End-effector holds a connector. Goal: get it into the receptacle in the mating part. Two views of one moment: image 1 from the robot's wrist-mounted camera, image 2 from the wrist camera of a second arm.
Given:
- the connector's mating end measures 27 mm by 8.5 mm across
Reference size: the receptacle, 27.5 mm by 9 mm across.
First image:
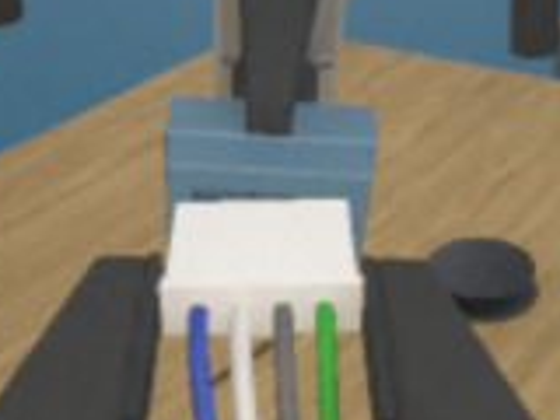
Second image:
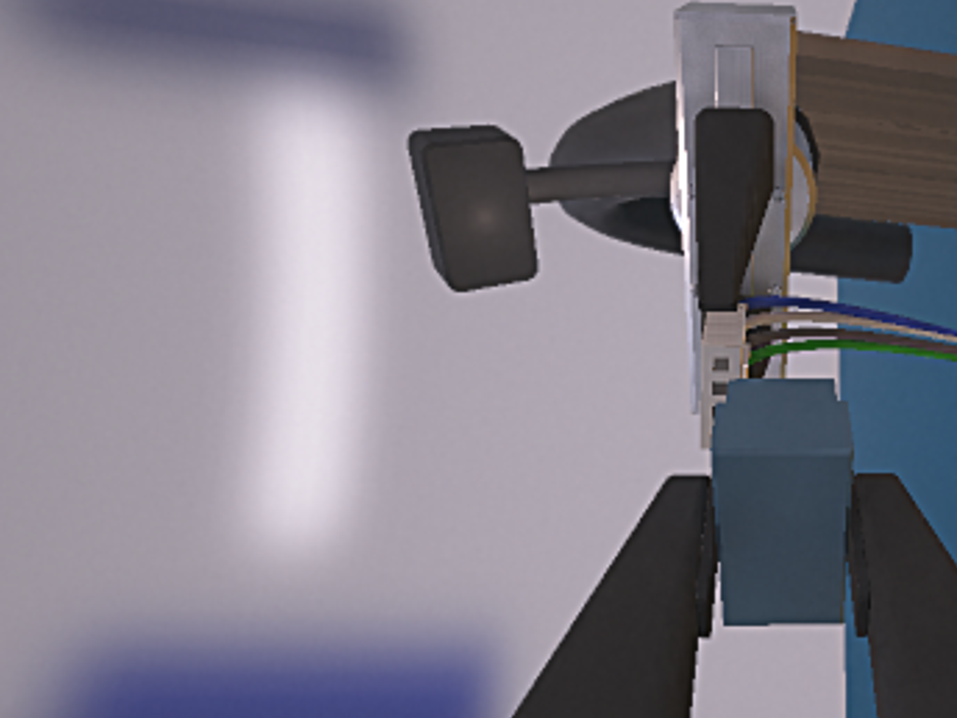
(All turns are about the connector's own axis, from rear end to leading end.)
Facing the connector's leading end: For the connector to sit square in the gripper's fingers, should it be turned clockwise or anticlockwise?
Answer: Anticlockwise
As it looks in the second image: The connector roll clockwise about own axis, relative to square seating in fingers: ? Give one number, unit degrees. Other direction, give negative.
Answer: +2
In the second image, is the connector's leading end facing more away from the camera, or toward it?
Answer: Toward
